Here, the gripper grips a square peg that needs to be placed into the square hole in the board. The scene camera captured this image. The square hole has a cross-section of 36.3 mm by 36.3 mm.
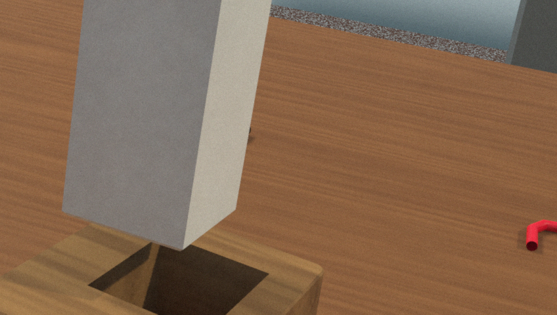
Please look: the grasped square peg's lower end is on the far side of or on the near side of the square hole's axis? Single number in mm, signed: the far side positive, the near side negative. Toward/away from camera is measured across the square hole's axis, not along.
+6

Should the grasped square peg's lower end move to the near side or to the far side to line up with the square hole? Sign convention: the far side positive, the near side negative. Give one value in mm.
-6

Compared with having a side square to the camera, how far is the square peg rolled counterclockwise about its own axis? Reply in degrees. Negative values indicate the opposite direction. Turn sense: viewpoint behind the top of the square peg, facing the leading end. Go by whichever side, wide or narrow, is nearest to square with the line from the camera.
-25

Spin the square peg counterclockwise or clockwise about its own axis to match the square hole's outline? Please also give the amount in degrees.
Clockwise, 6°

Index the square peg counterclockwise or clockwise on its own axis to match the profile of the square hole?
Clockwise

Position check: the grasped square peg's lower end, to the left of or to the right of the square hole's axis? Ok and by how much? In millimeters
Left, 10 mm

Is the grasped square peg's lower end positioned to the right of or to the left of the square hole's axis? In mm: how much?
Left, 10 mm

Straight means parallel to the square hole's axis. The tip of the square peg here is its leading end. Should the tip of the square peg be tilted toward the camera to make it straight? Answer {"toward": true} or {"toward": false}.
{"toward": false}

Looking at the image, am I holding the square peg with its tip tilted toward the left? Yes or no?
Yes

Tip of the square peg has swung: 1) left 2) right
1

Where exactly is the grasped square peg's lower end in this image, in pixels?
(152, 214)

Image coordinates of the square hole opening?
(181, 279)

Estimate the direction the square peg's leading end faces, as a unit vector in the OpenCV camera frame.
[-0.17, 0.94, 0.29]

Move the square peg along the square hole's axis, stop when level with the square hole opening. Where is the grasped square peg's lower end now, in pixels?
(148, 265)

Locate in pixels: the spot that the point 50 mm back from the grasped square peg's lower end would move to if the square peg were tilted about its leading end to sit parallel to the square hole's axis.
(167, 37)
